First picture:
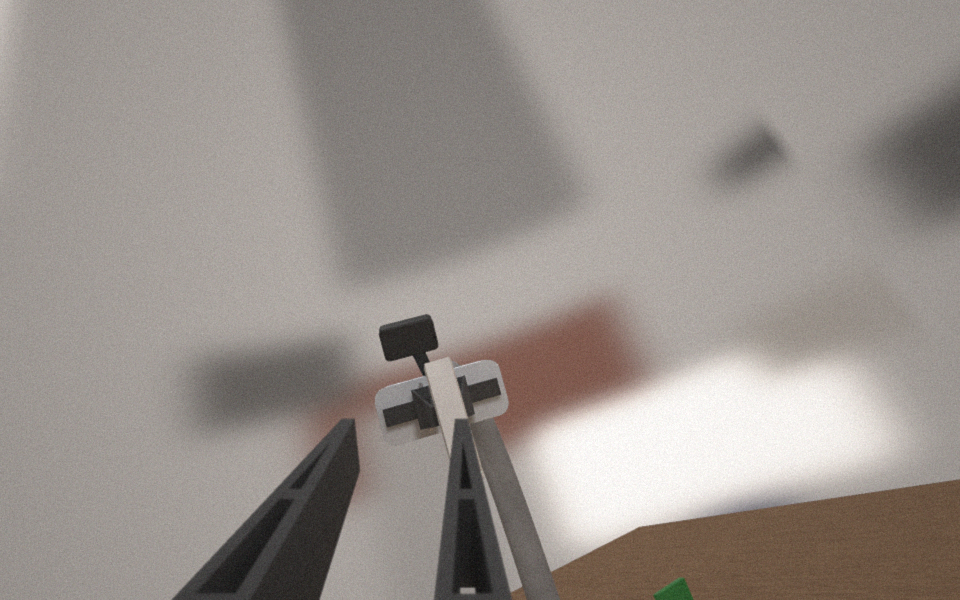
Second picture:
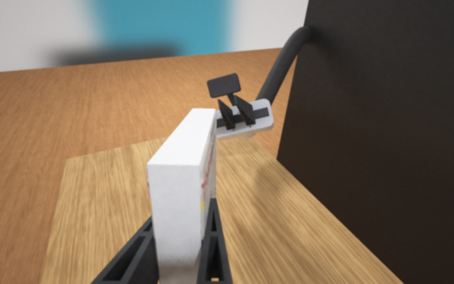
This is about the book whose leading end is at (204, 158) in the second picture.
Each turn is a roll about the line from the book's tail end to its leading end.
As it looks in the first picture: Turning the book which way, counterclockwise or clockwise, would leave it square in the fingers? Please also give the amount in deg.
clockwise, 1°

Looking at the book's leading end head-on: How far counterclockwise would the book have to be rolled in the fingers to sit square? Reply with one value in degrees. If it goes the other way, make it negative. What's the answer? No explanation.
-1

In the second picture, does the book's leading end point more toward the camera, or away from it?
away

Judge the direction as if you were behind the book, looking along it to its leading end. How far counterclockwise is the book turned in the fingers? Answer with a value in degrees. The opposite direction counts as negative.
-1

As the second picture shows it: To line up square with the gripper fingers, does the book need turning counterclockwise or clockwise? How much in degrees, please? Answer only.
counterclockwise, 1°
